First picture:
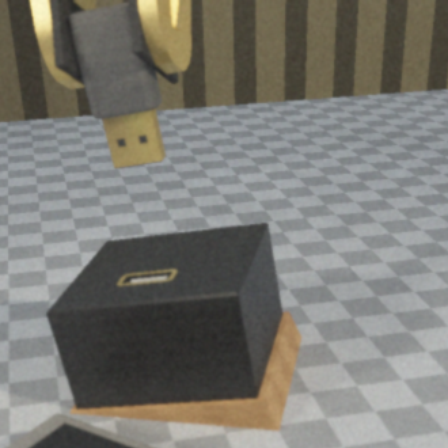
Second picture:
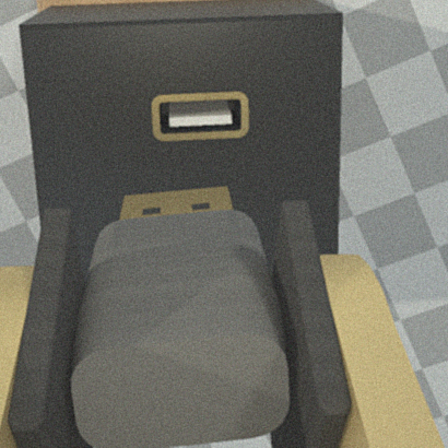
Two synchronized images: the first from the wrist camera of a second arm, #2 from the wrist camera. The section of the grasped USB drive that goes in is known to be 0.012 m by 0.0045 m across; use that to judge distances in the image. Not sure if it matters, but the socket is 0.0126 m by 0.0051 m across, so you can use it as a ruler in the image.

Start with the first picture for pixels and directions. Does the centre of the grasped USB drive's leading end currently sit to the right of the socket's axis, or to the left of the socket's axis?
Right

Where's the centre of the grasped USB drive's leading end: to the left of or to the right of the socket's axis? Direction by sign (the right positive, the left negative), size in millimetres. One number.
4.9
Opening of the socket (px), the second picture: (200, 116)

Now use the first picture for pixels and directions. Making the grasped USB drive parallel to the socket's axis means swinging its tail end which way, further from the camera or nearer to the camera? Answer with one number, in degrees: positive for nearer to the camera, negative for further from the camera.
-1
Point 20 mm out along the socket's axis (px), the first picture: (128, 200)
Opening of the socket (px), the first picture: (147, 277)
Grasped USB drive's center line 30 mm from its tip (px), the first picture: (107, 26)
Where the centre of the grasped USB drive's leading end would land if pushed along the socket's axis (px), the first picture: (165, 270)
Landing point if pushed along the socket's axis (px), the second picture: (175, 139)
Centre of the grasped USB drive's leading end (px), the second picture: (177, 208)
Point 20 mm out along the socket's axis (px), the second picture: (207, 157)

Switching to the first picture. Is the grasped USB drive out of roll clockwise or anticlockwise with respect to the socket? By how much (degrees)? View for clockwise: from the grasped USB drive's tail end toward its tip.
Anticlockwise, 3°
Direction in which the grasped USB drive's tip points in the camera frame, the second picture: [-0.07, -0.25, 0.97]
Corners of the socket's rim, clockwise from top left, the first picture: (126, 276), (173, 271), (168, 279), (120, 284)
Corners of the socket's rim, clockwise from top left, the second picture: (158, 102), (241, 98), (241, 130), (160, 134)
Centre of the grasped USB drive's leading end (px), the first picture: (140, 162)
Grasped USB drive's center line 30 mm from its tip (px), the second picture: (181, 362)

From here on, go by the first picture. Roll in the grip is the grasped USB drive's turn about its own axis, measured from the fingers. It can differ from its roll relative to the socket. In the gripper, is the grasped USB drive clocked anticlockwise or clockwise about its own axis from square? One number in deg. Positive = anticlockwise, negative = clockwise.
4

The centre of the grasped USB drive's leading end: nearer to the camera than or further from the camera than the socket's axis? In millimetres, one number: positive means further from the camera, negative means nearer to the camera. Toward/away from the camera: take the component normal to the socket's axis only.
1.9
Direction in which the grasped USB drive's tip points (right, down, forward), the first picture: [0.18, 0.84, 0.51]
